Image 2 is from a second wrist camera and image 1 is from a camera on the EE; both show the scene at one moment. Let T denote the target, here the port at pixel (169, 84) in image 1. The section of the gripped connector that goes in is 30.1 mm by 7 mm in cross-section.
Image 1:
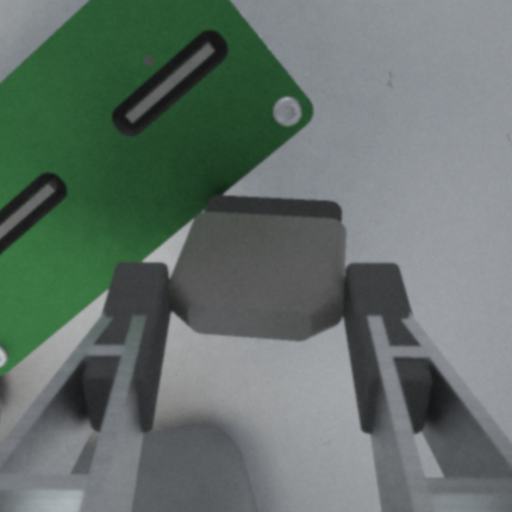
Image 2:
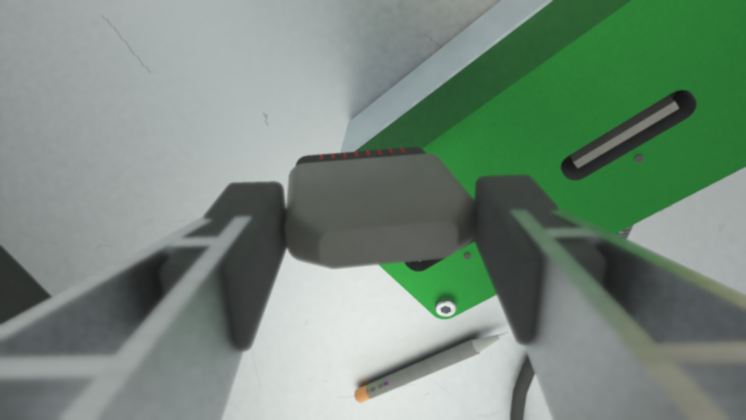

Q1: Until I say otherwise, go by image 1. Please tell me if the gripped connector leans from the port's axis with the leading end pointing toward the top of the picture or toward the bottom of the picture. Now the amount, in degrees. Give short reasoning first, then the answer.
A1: Leading end at (274, 210)
30 mm back along its center line: (256, 289)
If it were straight, that would be at (290, 261)
The difference has a component of 30.2 px toward the bottom of the picture
At about 4.98 px/mm, that's 30.2 / 4.98 = 6.1 mm
Its tail end leans asin(6.1 / 30) = 12° that way, so its leading end points toward the top of the picture
Final answer: Up, 12°
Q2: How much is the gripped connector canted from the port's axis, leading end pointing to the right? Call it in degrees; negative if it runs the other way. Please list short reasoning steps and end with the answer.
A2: Leading end at (274, 210)
30 mm back along its center line: (256, 289)
If it were straight, that would be at (290, 261)
The difference has a component of 32.9 px to the left
At about 5.38 px/mm, that's 32.9 / 5.38 = 6.1 mm
Its tail end leans asin(6.1 / 30) = 12° that way, so its leading end points to the right
Final answer: +12
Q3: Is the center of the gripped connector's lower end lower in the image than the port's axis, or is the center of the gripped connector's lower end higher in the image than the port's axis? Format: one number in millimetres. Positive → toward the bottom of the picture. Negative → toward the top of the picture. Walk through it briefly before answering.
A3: Leading end at (274, 210), port at (169, 84)
Gap along the axis ≈ 7.6 mm
Pushed straight in, it lands at (270, 200)
Its miss has a component of 117.7 px toward the bottom of the picture
Scale that way ≈ 4.37 px/mm
Offset = 117.7 / 4.37 = 26.9 mm
Final answer: +26.9
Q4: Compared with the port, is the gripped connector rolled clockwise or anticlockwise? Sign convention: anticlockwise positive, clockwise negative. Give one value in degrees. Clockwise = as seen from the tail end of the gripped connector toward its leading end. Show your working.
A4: Across its leading end, its midline runs from (207, 207) to (342, 214)
Matched to the port, that would run from (224, 243) to (328, 175)
So it's rolled about 39° clockwise
Final answer: -39
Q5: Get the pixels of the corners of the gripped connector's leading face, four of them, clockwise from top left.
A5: (207, 193), (342, 200), (341, 228), (208, 220)
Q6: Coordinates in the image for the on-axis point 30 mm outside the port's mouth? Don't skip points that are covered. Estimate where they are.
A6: (163, 108)
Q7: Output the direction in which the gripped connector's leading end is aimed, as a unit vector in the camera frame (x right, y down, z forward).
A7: [0.14, -0.52, 0.84]
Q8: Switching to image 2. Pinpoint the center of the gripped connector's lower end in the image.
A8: (362, 165)
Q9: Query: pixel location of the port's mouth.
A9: (452, 240)
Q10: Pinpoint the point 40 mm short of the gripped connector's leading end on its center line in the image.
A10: (389, 244)
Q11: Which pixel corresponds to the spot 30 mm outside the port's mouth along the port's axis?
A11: (459, 325)
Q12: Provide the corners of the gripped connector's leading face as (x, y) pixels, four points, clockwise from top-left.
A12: (294, 155), (426, 145), (426, 174), (297, 185)
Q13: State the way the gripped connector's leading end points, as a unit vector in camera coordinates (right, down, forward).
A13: [-0.13, -0.39, 0.91]
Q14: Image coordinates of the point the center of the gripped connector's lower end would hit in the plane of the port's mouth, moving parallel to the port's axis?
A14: (364, 149)
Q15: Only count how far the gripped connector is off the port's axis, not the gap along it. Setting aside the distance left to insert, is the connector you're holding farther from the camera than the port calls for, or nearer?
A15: Nearer
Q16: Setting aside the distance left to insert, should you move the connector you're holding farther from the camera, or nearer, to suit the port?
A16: Farther
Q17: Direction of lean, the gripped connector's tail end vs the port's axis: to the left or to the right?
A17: Right
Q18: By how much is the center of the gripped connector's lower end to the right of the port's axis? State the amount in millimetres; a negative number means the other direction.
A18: -22.6
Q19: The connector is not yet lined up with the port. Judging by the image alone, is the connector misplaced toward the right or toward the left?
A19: Toward the left
